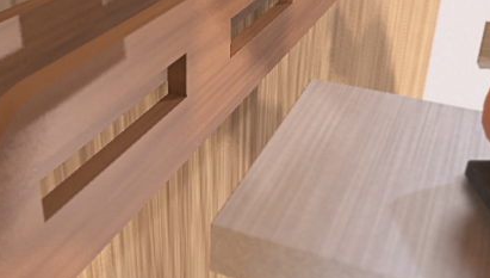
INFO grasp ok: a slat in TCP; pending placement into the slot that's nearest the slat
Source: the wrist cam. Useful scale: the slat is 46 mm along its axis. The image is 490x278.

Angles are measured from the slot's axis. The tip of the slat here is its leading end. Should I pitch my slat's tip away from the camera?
Yes.
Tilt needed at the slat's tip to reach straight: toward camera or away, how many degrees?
Away, 2°
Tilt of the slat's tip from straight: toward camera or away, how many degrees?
Toward, 2°
